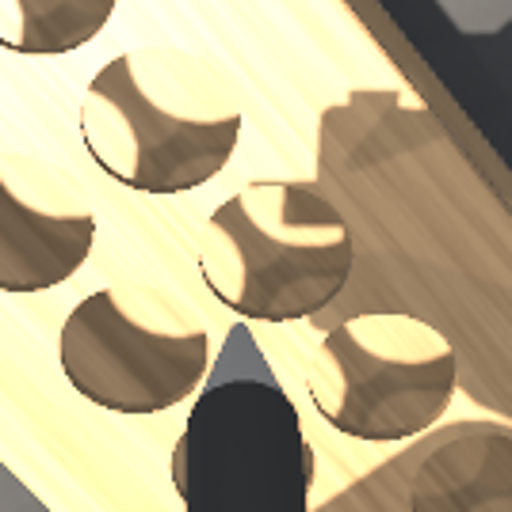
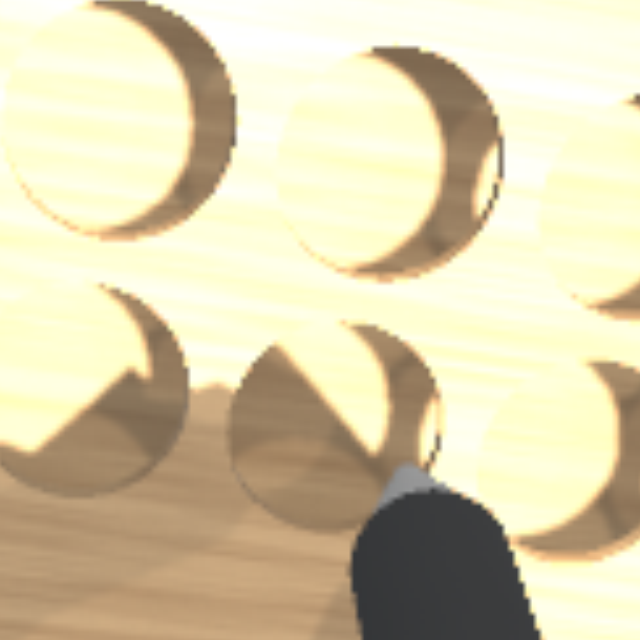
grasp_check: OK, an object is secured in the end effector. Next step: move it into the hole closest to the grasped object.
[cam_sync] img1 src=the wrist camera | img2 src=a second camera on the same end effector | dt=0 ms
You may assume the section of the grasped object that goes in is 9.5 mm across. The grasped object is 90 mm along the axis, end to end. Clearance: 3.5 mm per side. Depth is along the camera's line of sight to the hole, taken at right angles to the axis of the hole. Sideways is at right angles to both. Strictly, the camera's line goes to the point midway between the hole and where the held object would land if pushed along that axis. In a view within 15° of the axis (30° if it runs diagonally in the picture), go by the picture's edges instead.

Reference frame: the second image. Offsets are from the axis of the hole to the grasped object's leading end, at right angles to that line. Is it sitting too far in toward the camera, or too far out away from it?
Too far in toward the camera
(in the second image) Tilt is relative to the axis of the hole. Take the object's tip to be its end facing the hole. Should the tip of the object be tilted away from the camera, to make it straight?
No
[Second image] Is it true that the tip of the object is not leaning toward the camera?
Yes
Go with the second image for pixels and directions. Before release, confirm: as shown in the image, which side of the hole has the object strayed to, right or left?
Right
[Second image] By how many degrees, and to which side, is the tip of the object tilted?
3° to the right
